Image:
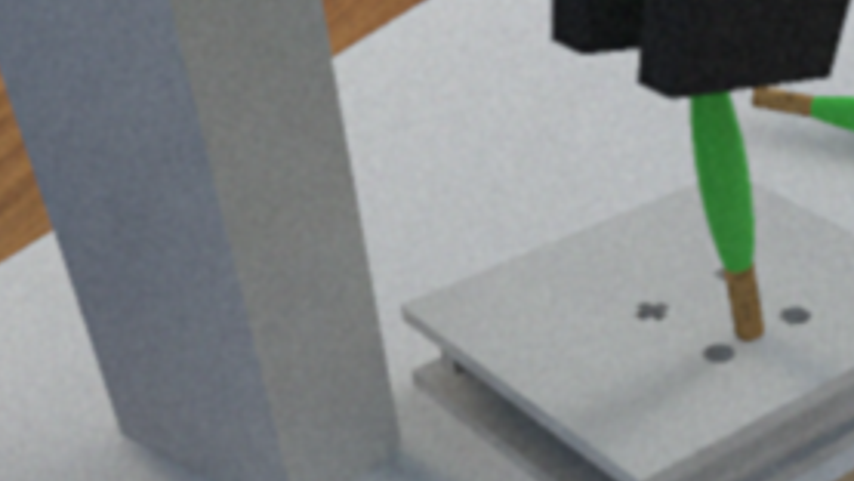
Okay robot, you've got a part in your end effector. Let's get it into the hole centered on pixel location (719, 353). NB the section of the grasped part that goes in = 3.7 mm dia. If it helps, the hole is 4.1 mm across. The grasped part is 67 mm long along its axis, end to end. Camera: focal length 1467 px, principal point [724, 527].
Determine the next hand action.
Swing the part's top 8.1 degrees right and 7.6 degrees to the far side, pivoting on its leading end. Move the part 3.7 mm left and 3.5 mm to the near side. Then slide it straight in.

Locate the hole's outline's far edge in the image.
[719, 343]

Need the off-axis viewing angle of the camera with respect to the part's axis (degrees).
50.0 degrees

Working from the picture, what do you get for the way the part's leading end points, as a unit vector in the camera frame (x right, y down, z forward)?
[0.14, 0.66, 0.73]

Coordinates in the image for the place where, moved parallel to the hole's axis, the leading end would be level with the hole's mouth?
[750, 337]

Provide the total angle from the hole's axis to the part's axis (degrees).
11.1 degrees
